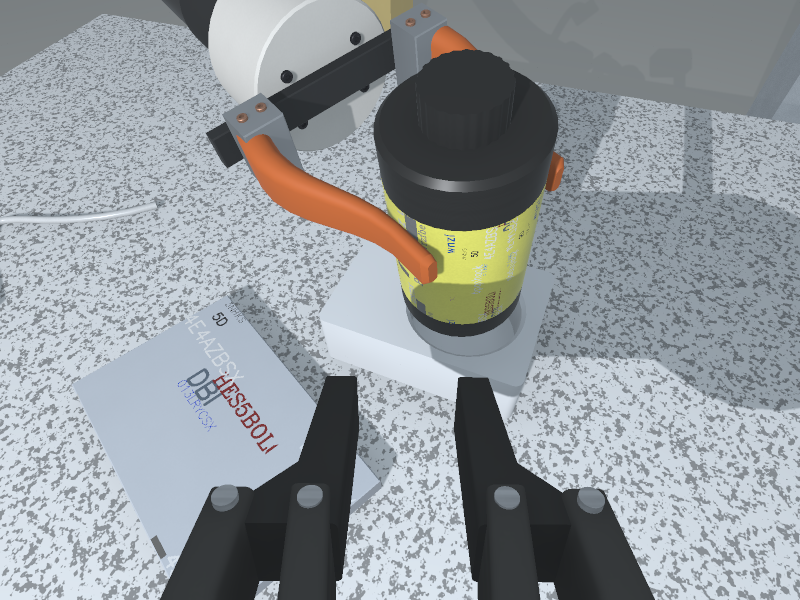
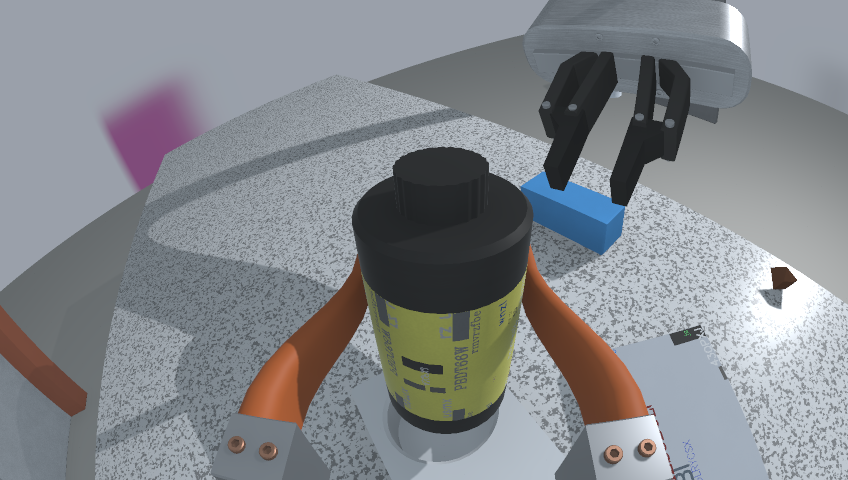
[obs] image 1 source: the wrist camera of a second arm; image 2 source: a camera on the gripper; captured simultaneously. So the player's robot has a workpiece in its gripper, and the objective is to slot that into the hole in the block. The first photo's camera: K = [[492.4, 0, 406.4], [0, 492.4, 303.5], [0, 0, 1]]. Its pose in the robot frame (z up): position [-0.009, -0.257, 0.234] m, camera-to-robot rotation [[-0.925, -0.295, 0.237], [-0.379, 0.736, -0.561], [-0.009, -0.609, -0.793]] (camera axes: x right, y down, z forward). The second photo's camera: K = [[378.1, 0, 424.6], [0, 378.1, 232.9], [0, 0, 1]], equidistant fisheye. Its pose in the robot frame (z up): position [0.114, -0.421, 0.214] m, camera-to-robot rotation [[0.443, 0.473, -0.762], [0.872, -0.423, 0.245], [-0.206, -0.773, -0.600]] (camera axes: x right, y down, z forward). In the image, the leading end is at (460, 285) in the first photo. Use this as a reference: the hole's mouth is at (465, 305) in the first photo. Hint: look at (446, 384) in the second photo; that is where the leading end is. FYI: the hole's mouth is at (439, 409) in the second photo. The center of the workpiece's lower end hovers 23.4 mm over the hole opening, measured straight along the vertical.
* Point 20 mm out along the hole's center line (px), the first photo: (469, 279)
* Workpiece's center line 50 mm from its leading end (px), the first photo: (462, 216)
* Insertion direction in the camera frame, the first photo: [0.01, 0.61, 0.79]
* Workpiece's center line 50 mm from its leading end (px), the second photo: (445, 310)
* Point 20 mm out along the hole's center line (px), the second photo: (432, 392)
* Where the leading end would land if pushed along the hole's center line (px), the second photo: (454, 405)
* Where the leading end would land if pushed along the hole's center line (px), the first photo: (457, 315)
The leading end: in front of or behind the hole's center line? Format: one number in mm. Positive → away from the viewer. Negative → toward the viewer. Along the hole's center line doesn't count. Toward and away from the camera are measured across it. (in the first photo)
-7
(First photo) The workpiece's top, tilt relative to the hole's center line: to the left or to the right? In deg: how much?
Left, 3 deg
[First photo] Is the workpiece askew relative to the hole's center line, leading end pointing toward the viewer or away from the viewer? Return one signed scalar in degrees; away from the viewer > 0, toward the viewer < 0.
+9
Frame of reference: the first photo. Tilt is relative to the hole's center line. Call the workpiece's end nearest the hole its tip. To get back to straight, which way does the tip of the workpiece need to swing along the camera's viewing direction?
Toward the camera
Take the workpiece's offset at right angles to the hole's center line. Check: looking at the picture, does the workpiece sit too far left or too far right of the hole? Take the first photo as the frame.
Too far left
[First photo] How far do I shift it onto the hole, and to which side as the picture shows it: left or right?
4 mm to the right
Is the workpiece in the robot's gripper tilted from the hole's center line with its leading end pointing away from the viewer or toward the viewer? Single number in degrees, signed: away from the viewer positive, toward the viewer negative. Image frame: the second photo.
-1
